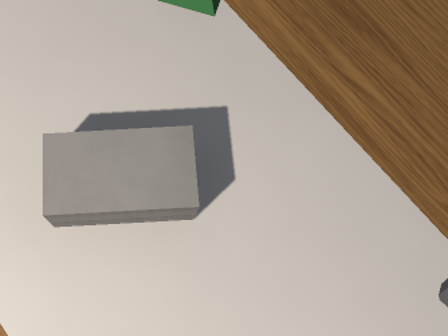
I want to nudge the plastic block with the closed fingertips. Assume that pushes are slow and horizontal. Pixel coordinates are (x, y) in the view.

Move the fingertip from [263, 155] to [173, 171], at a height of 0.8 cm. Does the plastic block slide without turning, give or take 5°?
Yes.
